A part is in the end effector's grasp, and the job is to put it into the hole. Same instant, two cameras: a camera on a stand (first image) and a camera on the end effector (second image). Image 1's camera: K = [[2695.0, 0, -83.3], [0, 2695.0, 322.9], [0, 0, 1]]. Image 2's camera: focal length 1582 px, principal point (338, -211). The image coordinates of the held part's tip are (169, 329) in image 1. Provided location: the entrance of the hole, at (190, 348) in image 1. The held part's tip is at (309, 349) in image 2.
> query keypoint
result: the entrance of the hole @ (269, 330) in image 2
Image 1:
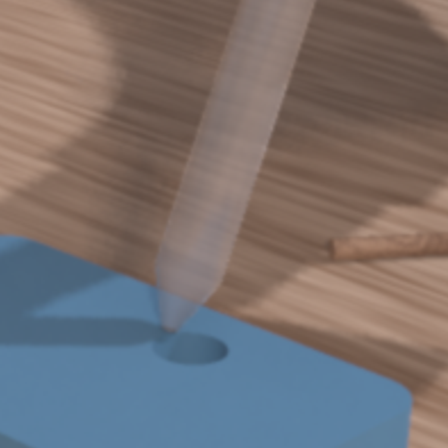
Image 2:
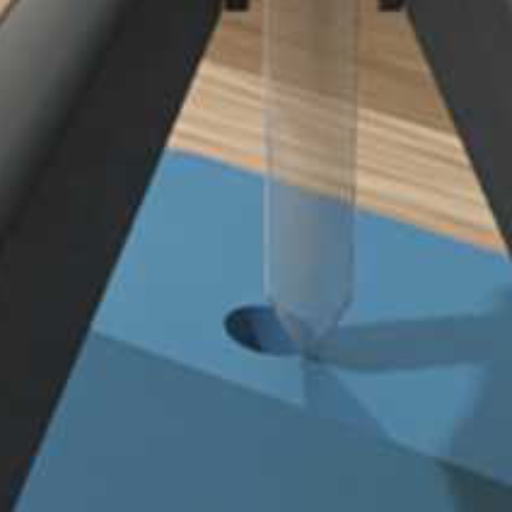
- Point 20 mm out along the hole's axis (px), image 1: (198, 219)
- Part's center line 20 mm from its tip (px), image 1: (211, 200)
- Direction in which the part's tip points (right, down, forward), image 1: [-0.28, 0.92, 0.27]
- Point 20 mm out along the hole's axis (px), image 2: (302, 172)
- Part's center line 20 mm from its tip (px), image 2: (310, 209)
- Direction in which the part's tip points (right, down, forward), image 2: [-0.01, 0.91, 0.41]
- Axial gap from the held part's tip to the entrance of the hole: 0.5 mm
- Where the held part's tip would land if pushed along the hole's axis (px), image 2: (308, 353)
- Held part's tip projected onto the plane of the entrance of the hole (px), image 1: (169, 332)
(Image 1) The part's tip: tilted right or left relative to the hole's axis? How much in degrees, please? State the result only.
14° left
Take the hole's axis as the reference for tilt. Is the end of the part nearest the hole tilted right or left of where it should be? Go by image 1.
left
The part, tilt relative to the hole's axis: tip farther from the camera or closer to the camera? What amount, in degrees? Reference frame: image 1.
10° closer
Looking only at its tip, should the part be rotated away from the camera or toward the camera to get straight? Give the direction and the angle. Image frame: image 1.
Away from the camera, 10°
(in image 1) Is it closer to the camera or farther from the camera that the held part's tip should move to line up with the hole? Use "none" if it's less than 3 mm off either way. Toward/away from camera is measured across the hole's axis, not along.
Closer
